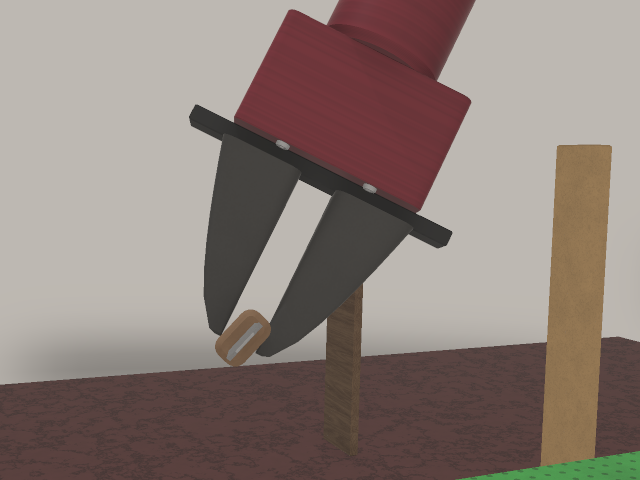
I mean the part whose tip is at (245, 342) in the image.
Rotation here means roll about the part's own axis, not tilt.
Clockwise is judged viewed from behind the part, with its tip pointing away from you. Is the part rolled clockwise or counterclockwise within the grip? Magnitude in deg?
Counterclockwise, 17°
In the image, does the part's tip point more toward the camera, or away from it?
Toward
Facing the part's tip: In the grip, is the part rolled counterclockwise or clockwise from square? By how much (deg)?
Clockwise, 17°
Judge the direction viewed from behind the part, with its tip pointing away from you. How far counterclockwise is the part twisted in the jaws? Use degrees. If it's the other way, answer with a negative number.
17
